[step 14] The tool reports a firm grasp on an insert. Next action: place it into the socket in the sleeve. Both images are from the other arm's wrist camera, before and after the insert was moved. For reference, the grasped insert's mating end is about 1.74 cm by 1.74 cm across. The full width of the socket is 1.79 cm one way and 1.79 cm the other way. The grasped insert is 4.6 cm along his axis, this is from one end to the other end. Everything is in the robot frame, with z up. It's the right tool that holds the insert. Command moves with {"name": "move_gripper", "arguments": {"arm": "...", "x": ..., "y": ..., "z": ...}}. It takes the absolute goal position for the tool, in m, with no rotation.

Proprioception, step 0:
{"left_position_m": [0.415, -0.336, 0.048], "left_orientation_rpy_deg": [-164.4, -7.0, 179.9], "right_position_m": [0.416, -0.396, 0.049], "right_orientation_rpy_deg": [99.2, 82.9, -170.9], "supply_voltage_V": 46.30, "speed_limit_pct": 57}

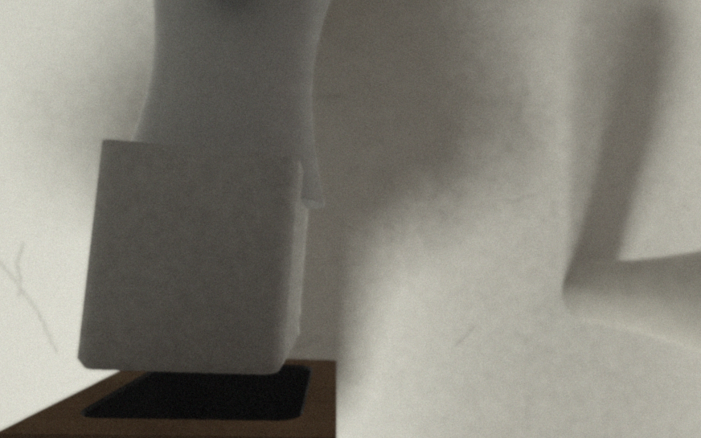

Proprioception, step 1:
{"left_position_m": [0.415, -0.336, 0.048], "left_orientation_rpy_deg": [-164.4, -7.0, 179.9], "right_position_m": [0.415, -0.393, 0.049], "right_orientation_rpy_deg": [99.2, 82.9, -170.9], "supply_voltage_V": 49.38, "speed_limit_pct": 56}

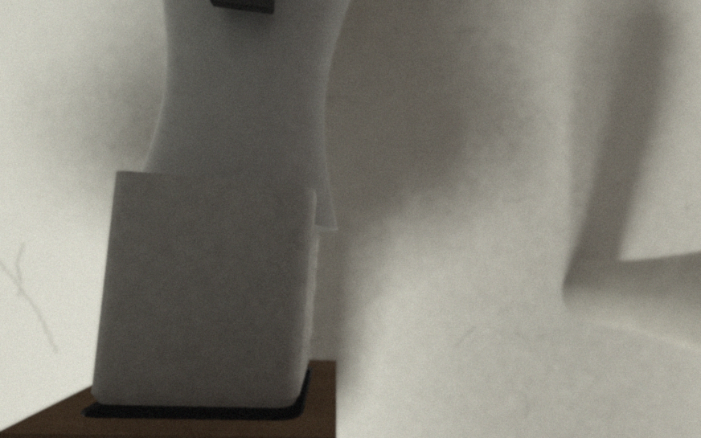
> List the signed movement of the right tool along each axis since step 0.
[-0.001, 0.003, 0.000]
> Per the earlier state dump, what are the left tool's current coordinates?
[0.415, -0.336, 0.048]
